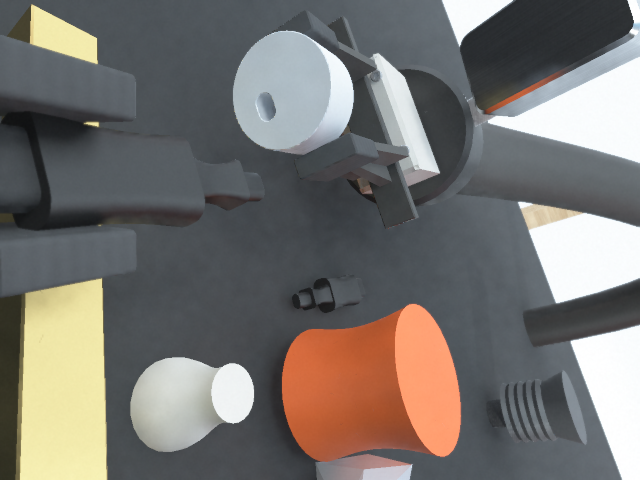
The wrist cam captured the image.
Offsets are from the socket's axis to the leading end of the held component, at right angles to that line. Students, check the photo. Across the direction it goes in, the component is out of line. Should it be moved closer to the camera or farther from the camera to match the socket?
Farther

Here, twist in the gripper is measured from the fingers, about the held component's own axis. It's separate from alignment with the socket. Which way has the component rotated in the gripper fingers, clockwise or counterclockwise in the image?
Counterclockwise

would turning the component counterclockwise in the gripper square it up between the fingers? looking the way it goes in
no

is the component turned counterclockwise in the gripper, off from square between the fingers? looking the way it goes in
yes

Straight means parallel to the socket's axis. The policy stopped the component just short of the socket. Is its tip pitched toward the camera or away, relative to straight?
Its tip is pitched toward the camera.

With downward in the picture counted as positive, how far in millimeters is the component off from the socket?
+21.4 mm

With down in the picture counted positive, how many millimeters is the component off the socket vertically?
21.4 mm
